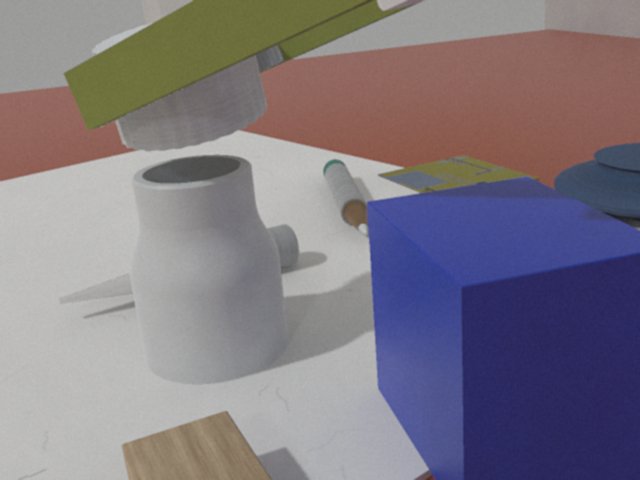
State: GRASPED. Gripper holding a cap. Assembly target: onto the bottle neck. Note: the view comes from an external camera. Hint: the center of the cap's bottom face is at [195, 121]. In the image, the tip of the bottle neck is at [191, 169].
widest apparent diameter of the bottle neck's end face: 116 px
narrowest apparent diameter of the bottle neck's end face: 28 px
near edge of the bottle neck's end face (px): [193, 184]
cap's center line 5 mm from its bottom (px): [190, 104]
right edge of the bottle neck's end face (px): [248, 162]
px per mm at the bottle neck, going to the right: 3.6
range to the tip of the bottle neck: 21.1 cm
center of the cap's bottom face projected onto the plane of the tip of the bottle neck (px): [201, 164]
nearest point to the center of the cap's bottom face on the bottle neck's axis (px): [185, 125]
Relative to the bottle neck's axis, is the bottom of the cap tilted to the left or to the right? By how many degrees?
right, 8°
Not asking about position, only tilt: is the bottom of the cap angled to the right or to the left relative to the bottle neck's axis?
right
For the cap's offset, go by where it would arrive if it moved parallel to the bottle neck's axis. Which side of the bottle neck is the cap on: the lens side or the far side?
the far side
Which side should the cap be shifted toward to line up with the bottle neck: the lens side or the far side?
the lens side
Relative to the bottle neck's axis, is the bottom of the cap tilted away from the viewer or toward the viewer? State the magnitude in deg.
away, 6°
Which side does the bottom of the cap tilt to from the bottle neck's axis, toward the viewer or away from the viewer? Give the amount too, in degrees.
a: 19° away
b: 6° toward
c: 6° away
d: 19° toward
c
